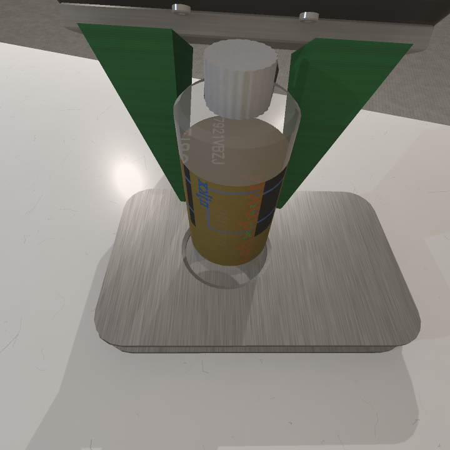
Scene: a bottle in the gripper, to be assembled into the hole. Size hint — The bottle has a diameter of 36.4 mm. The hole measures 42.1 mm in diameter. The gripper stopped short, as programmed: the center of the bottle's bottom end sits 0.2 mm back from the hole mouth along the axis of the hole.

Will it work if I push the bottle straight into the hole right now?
Yes. It's lined up and straight, so slide it straight in.

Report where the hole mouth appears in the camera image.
(226,246)

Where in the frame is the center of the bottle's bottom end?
(228,244)

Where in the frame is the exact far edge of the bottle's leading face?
(230,219)

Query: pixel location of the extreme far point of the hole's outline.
(229,214)

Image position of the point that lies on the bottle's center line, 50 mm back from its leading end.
(233,171)

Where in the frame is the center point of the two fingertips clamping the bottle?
(230,203)

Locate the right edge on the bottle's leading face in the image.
(259,246)

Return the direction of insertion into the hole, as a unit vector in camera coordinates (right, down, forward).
[-0.03, 0.59, 0.81]

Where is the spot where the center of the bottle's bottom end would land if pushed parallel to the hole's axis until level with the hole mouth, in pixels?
(228,244)
